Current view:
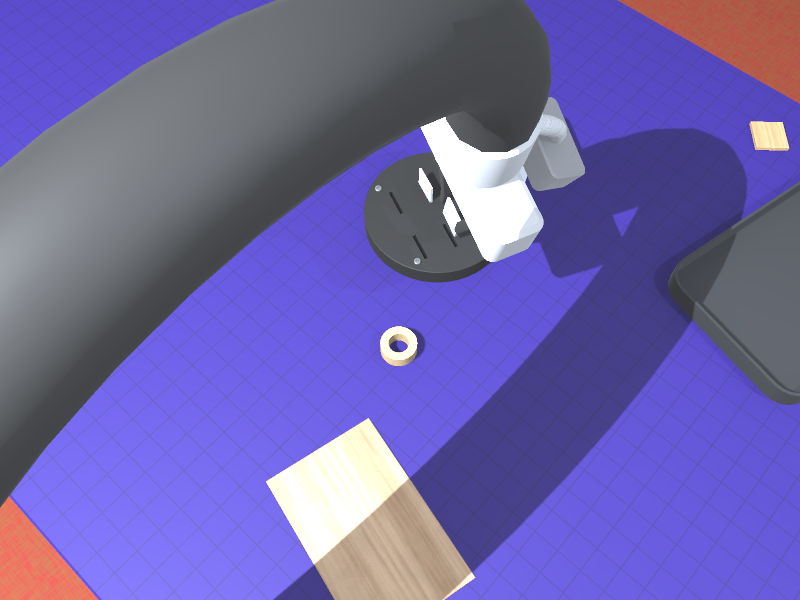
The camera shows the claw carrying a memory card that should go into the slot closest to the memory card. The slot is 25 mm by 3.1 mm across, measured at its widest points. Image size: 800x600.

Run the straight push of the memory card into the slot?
Not yet. Tilt the memory card's upper end 5.4 deg to the left and 11.8 deg further from the camera, pivoting on its leading end. Shift the memory card 1.5 mm to the right and 3.5 mm nearer to the camera. Then slide it straight in.
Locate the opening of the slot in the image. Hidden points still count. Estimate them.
[450, 235]
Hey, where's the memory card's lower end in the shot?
[449, 224]
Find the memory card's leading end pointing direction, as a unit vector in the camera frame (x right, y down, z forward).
[-0.07, 0.27, 0.96]
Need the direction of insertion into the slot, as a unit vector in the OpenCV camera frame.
[0.00, 0.47, 0.88]
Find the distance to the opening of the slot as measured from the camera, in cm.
67.4 cm
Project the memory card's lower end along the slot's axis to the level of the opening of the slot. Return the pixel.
[448, 231]
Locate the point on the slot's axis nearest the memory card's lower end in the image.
[451, 227]
